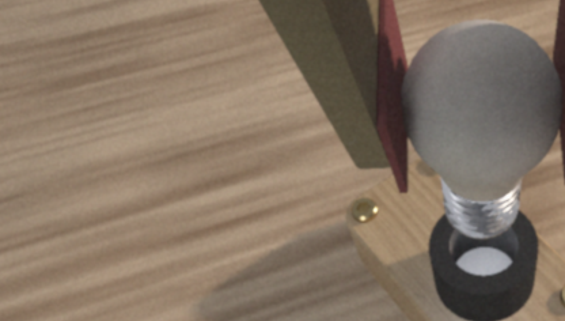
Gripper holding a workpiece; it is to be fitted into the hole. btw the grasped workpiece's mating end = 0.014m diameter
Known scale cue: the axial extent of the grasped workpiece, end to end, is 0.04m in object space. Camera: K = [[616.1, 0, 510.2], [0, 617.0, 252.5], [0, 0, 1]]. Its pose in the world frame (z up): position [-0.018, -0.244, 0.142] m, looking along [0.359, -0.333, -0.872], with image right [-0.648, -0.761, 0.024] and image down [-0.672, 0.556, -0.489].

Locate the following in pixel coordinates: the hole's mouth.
[483, 244]
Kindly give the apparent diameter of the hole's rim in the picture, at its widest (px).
69
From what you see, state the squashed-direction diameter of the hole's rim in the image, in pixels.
59
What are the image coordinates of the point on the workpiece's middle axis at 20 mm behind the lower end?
[482, 142]
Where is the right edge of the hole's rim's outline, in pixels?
[518, 243]
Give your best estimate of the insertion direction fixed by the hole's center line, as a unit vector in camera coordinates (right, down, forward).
[-0.02, 0.49, 0.87]
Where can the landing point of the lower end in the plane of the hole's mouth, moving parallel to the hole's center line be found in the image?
[482, 255]
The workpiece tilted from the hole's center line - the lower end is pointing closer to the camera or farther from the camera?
farther
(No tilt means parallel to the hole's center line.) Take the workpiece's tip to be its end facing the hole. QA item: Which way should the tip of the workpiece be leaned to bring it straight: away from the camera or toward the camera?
The tip should be leaned 3.6° toward the camera.
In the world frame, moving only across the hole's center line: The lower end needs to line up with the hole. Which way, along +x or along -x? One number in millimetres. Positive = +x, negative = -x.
1.9
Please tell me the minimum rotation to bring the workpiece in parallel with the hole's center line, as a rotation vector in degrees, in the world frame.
[1, 4, 0]
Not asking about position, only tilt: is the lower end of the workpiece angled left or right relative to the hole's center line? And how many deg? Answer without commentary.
1.2 degrees left
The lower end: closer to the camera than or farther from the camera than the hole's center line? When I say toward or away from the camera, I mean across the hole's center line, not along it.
closer
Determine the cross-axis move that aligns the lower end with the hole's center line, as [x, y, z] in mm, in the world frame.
[1.9, -1.8, 0.0]
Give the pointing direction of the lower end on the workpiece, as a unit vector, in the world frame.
[0.06, -0.02, -1.00]
